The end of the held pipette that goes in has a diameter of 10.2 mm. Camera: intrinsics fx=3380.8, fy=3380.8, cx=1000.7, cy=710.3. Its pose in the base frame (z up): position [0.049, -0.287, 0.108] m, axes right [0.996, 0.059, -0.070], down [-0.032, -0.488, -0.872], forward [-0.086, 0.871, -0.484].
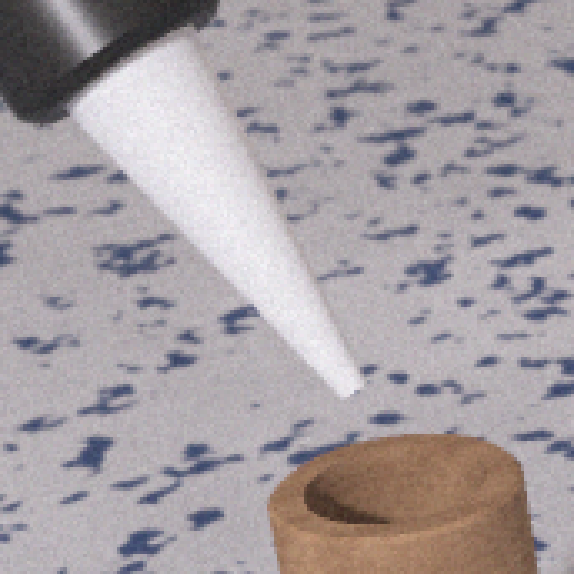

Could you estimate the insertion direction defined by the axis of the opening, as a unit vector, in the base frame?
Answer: [0.00, 0.00, -1.00]
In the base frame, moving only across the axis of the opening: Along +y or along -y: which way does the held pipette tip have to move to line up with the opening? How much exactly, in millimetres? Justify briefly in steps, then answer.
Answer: Move right ≈ 1.6 mm, along [0.96, 0.29, 0.00]
Move to the far side ≈ -2.7 mm, along [-0.29, 0.96, 0.00]
y: 1.6 × 0.29 + -2.7 × 0.96 = -2.1 mm
Answer: 2.1 mm -y
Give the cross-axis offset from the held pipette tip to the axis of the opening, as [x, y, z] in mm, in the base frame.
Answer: [2.3, -2.2, 0.0]
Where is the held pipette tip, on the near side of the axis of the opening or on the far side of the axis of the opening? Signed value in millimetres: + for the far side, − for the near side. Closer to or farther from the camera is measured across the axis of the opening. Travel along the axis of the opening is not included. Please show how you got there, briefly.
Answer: Leading end at (355, 391), opening at (394, 483)
Gap along the axis ≈ 6.0 mm
Pushed straight in, it lands at (369, 471)
Its miss has a component of 16.0 px to the far side
Scale that way ≈ 5.9 px/mm
Offset = 16.0 / 5.9 = 2.7 mm
Answer: 2.7
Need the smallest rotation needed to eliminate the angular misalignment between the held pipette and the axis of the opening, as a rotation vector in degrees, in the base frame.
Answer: [13, 31, 0]
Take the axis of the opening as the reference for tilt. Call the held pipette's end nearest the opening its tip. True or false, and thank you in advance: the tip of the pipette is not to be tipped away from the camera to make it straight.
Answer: False
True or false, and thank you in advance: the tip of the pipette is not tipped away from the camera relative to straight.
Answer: True
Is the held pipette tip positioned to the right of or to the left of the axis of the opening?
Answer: Left
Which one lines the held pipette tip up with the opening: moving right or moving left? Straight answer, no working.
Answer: Right
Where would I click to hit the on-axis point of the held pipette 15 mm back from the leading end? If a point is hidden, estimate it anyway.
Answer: (225, 206)
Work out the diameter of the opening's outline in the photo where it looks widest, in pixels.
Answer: 185
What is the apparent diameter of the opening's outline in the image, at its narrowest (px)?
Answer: 74
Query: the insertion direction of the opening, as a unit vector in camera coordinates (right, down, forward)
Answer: [0.07, 0.87, 0.48]
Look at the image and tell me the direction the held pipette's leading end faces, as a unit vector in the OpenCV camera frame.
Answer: [0.55, 0.82, 0.18]
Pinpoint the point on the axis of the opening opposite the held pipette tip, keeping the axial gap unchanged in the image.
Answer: (381, 403)
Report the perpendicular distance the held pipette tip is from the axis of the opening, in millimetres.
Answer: 3.1
